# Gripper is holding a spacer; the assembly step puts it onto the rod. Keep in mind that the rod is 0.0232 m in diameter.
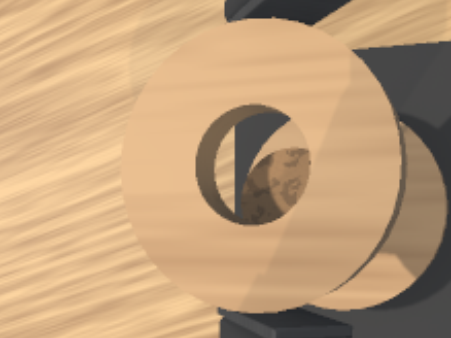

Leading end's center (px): (267, 168)
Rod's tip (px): (292, 202)
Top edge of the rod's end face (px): (302, 148)
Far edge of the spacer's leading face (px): (146, 148)
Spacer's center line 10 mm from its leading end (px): (251, 165)
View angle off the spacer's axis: 18°
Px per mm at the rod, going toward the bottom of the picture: 4.7
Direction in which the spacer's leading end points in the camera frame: [0.32, 0.03, 0.95]
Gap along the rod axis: 2.9 mm
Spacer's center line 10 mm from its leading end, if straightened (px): (251, 165)
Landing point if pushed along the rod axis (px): (271, 169)
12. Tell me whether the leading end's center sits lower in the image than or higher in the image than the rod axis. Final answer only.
Higher
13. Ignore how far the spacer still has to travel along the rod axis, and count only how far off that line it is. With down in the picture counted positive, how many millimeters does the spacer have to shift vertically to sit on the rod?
6.0 mm
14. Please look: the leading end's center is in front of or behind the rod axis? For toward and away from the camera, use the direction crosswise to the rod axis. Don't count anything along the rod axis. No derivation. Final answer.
Behind
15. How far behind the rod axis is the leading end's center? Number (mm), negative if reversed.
5.9
